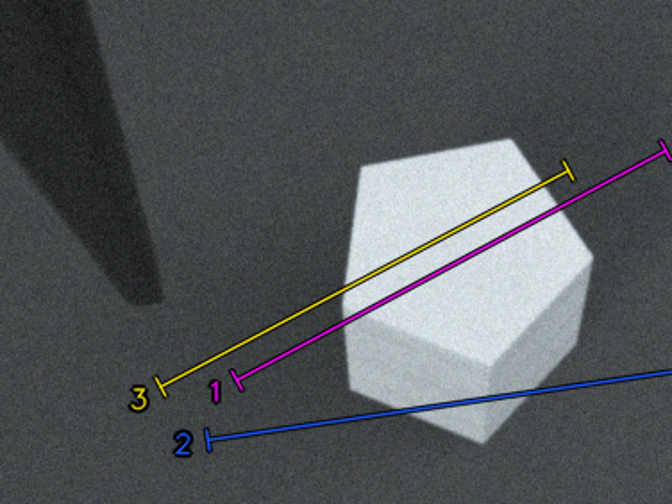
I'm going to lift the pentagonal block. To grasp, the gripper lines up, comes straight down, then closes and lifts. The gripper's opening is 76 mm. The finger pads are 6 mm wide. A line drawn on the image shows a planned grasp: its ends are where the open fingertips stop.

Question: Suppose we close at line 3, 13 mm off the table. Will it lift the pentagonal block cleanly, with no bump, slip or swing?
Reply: Yes.
